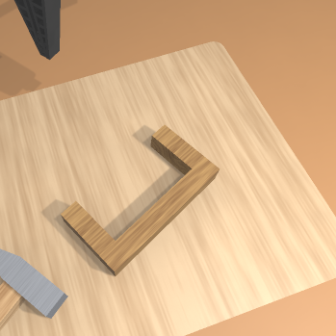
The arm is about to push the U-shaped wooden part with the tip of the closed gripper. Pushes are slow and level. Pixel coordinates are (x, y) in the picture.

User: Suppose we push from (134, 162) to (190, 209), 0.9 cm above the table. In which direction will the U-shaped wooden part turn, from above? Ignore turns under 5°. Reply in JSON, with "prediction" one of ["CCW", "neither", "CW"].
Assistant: {"prediction": "CW"}
